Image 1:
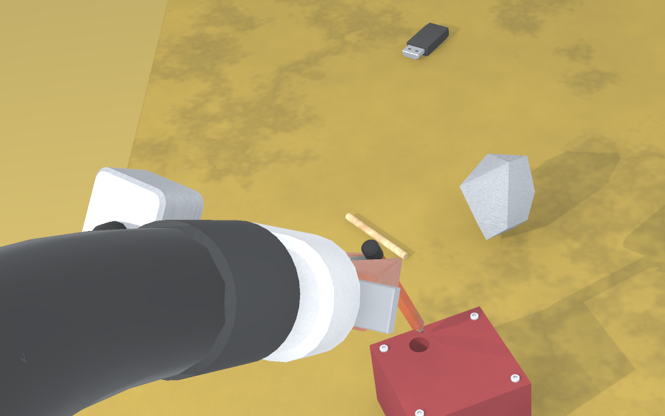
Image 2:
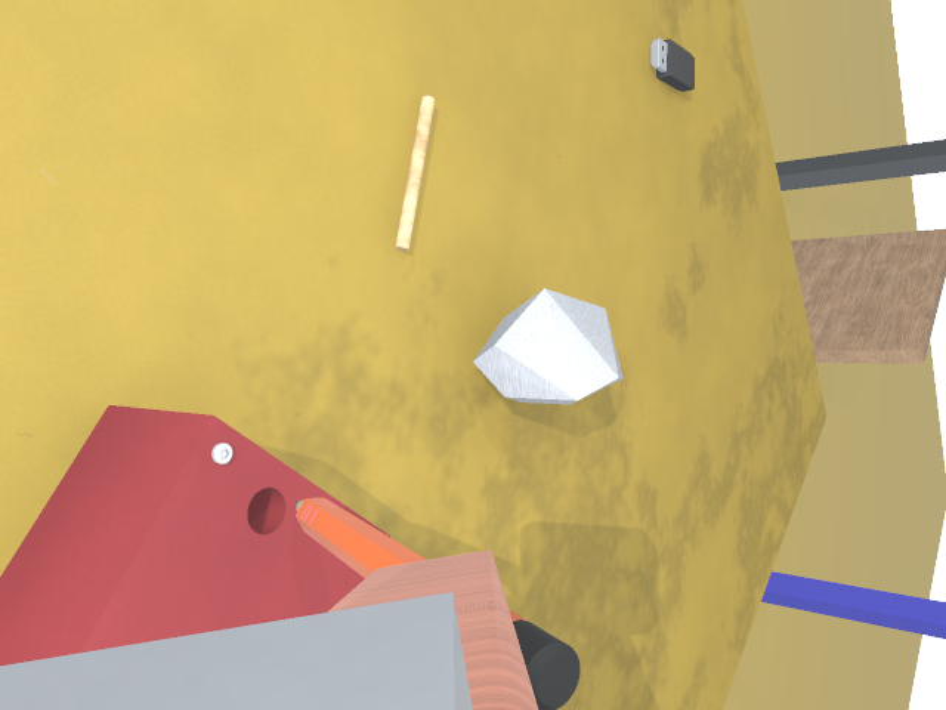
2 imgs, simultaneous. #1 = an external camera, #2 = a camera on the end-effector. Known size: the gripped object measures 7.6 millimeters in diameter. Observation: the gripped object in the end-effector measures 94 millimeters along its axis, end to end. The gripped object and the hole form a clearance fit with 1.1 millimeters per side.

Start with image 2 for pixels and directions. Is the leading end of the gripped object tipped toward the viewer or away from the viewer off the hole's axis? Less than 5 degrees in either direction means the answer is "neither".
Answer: away

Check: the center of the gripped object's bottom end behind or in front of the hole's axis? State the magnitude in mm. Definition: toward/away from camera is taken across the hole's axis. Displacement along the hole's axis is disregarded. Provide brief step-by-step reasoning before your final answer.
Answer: Image 2: leading end at (297, 503), hole at (266, 511)
Image 1: leading end at (422, 332), hole at (419, 344)
Let g be the gap along the axis, d the offset away from image 2's camera, and s the offset downward in image 2
s ≈ -2.8 mm
In image 2 it looks 5.7 mm out along the axis: 0.62 g + 0.78 d + 0.01 s = 5.7
In image 1 it looks 2.1 mm across the axis (right is positive): 0.82 d + 0.57 s = 2.1
Solving: g = 3.6 mm, d = 4.5 mm
Final answer: behind, 4.5 mm

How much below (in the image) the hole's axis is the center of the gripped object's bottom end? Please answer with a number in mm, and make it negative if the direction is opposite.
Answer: -2.8

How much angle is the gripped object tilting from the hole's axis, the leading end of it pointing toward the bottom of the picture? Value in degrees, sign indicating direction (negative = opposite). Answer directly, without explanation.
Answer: -8
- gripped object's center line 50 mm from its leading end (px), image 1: (396, 290)
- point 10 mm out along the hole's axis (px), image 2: (297, 517)
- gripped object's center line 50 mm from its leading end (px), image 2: (392, 568)
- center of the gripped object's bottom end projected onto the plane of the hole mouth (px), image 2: (287, 501)
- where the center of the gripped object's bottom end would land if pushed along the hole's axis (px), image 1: (422, 336)
